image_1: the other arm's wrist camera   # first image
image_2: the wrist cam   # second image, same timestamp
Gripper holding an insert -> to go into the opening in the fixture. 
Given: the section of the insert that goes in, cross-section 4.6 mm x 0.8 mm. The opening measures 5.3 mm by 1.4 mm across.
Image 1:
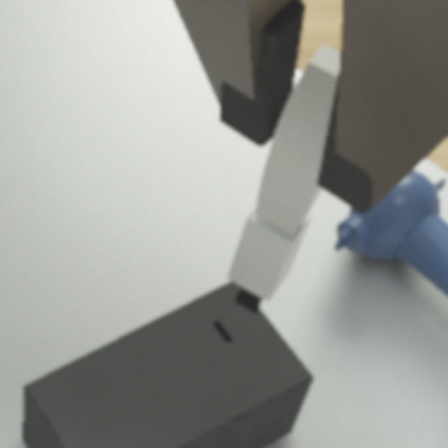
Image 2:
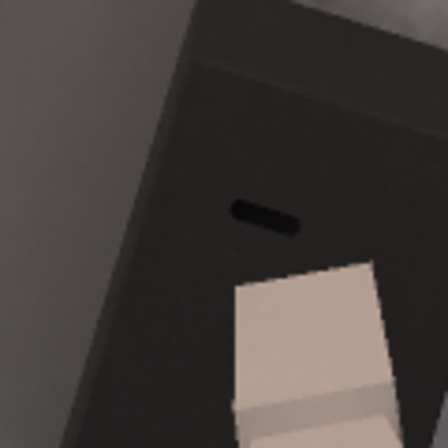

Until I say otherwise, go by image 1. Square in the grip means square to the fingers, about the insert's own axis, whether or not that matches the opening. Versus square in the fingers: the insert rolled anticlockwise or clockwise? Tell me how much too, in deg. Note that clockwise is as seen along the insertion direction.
9 degrees anticlockwise

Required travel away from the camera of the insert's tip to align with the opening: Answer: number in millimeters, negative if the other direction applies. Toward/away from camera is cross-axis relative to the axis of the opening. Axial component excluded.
0.7

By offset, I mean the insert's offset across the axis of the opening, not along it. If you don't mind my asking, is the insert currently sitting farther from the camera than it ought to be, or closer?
closer

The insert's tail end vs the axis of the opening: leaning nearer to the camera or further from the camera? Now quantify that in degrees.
2 degrees further

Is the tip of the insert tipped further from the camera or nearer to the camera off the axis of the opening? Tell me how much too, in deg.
2 degrees nearer

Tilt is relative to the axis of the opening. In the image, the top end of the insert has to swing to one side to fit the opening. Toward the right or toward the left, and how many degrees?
Toward the left, 2°

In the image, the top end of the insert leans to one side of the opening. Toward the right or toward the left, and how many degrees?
Toward the right, 2°

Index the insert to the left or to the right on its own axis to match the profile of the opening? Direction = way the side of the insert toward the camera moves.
left

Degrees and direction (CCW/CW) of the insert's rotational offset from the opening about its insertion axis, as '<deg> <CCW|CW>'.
26 CCW

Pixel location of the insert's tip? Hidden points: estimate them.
(246, 306)

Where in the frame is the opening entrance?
(222, 331)

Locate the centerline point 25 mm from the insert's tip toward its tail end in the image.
(277, 224)

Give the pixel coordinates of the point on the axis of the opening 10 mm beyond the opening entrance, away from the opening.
(230, 304)

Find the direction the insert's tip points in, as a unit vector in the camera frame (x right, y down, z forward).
[-0.03, 0.52, 0.85]

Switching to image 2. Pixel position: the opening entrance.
(265, 217)

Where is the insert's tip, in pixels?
(306, 277)

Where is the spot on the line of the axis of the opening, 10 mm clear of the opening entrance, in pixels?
(263, 274)

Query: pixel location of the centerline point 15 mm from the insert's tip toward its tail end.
(315, 370)

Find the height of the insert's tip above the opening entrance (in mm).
11.9

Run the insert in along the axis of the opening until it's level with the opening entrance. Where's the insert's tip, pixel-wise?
(304, 210)

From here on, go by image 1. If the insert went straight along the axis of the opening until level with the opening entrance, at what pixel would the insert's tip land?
(236, 339)
